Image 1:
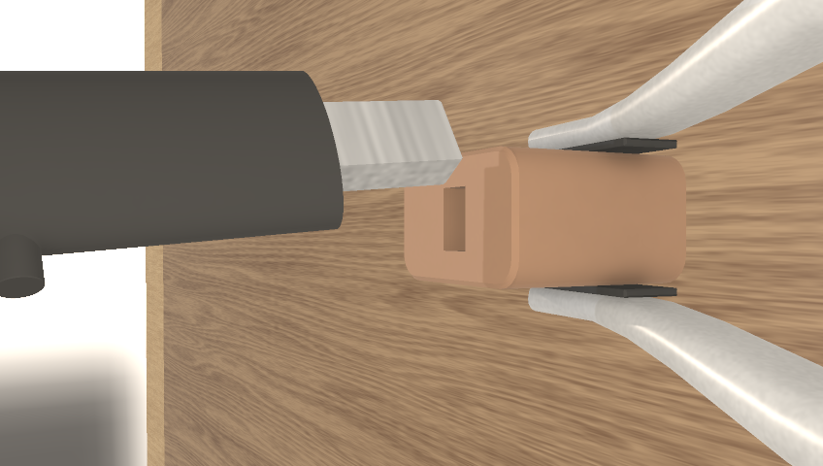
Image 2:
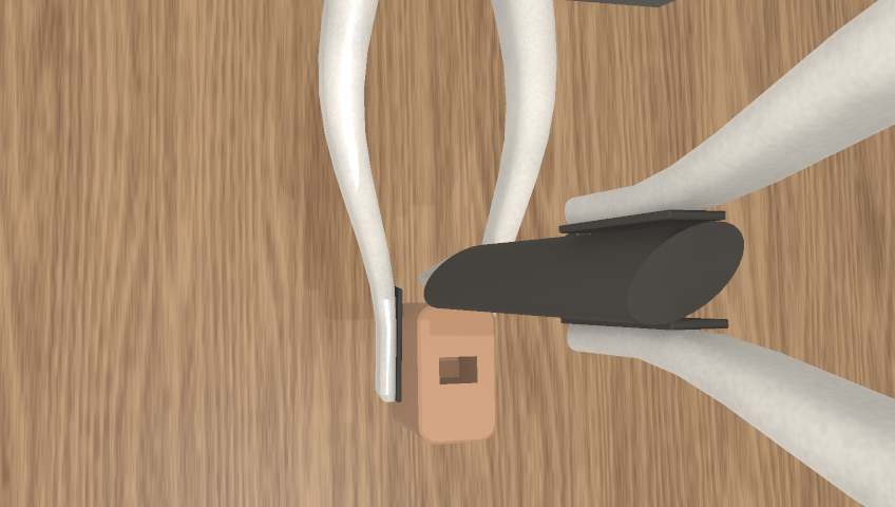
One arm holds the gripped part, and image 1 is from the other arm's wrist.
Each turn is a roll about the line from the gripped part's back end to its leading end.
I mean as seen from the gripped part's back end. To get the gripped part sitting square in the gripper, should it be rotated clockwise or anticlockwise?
Clockwise

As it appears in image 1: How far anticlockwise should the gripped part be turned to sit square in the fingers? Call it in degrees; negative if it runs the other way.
-30
